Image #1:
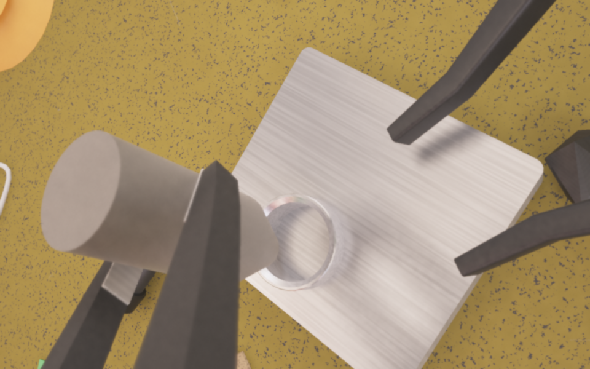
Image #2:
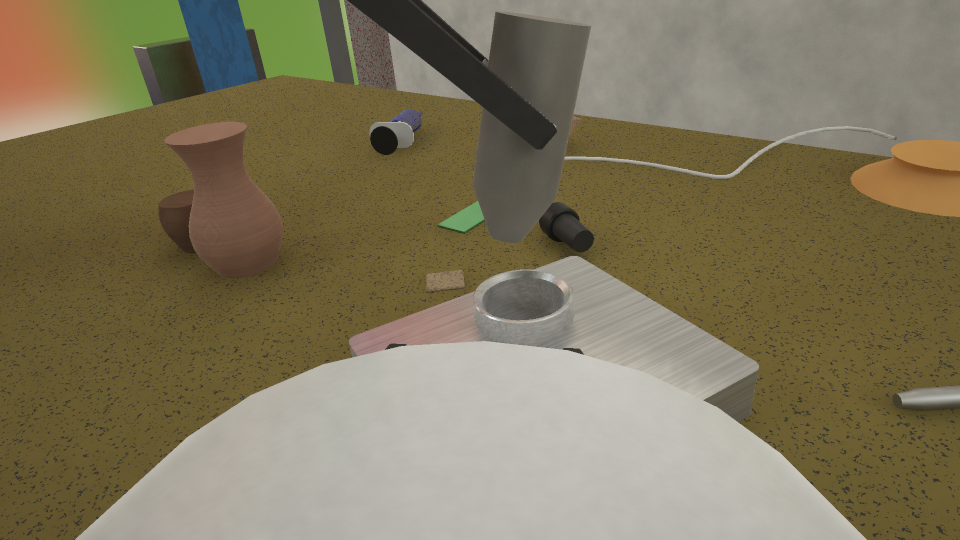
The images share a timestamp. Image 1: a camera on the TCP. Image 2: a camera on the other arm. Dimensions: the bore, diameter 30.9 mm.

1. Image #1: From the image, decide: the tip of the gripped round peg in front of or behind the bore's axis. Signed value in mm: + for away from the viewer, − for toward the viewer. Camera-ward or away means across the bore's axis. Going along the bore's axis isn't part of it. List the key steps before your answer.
Image #1: tip at [264, 249], bore at [290, 241]
Image #2: tip at [506, 235], bore at [522, 293]
Let g be the gap along the axis, d the offset away from image #1's camera, and s the offset downward in image #1
s ≈ 3.7 mm
In image #1 it looks 8.5 mm out along the axis: 0.44 g + 0.9 d - 0.02 s = 8.5
In image #2 it looks 20.7 mm out along the axis: 0.85 g + 0.46 d + 0.26 s = 20.7
Solving: g = 24.6 mm, d = -2.5 mm
Answer: -2.5
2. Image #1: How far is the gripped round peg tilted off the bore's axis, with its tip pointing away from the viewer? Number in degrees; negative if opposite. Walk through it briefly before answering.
If it were straight, the gripped round peg would be seen about 29° from end-on
It's seen about 39° from end-on
Its back end leans 39 - 29 = 10° away from the viewer, so its tip points toward the viewer
Answer: -10
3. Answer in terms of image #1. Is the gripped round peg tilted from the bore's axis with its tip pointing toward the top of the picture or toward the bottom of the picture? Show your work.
Tip at [264, 249]
50 mm back along its center line: [149, 212]
If it were straight, that would be at [167, 244]
The difference has a component of 30.6 px toward the top of the picture
At about 3.92 px/mm, that's 30.6 / 3.92 = 7.8 mm
Its back end leans asin(7.8 / 50) = 9° that way, so its tip points toward the bottom of the picture
Answer: Down
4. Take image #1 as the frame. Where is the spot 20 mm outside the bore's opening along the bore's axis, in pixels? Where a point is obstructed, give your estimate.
[265, 238]
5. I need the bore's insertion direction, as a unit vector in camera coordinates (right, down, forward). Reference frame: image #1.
[0.43, 0.14, 0.89]
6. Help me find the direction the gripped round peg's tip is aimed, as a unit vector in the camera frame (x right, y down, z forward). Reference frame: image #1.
[0.56, 0.30, 0.78]
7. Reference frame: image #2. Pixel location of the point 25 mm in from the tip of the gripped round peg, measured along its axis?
[518, 166]
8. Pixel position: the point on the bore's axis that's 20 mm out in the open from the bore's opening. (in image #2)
[519, 245]
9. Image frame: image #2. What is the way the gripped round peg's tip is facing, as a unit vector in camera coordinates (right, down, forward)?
[-0.14, 0.89, 0.43]
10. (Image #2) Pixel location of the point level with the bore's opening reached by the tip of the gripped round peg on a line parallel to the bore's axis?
[510, 295]
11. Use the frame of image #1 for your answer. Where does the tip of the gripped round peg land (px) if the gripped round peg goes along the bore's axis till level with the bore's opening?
[295, 251]
